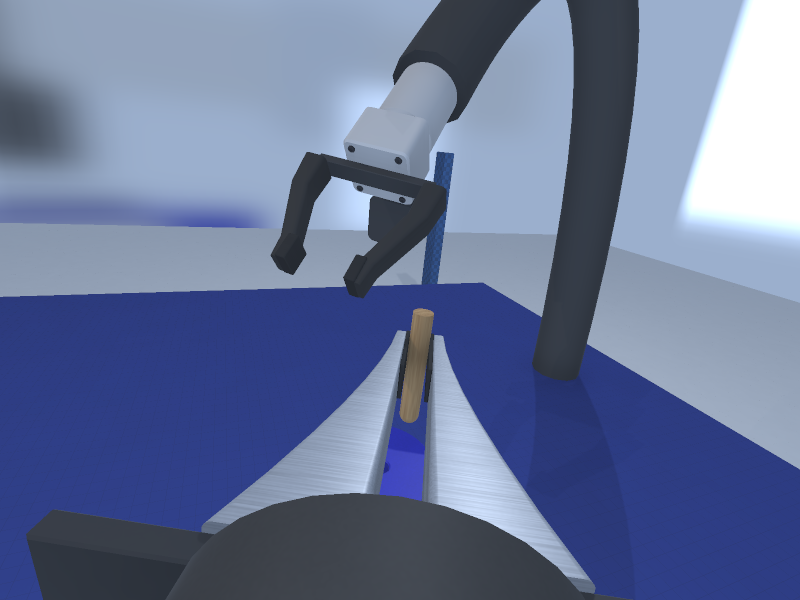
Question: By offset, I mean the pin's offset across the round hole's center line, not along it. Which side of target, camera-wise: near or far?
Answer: Far.

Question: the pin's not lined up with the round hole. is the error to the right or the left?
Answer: to the right

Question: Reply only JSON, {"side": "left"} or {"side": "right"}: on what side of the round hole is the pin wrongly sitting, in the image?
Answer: {"side": "right"}
